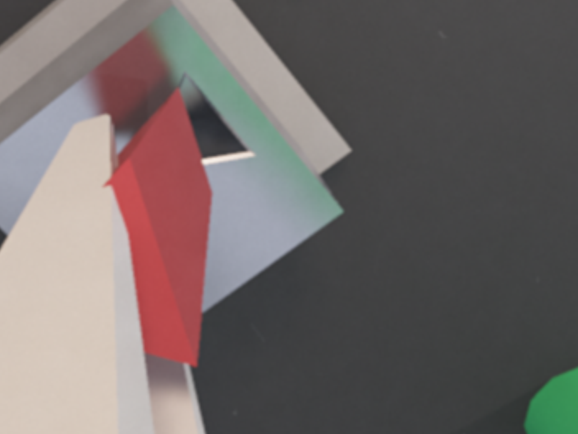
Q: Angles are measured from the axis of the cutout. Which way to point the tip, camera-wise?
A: Toward the camera.

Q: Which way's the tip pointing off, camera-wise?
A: Away from the camera.

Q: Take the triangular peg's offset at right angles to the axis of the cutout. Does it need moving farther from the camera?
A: Yes.

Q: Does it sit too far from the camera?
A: No.

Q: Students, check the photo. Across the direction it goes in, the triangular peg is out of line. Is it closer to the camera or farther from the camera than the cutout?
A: Closer

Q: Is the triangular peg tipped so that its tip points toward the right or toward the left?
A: Its tip points toward the right.

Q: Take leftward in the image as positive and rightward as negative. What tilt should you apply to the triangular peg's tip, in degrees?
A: 6°

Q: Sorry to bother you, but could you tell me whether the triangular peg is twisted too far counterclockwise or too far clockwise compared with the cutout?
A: Clockwise

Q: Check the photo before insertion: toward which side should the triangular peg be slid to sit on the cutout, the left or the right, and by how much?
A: The right, 8.5 mm
